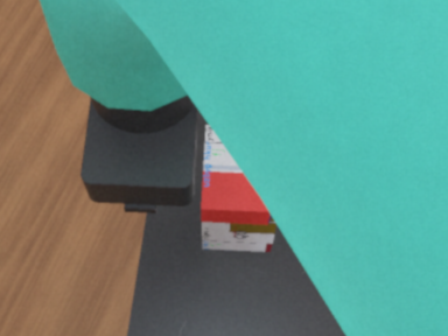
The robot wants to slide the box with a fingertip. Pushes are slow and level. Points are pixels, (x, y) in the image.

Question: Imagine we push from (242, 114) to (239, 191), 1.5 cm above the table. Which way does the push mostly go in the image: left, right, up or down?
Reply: down

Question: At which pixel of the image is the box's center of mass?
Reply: (239, 191)

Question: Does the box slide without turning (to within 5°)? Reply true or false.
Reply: true
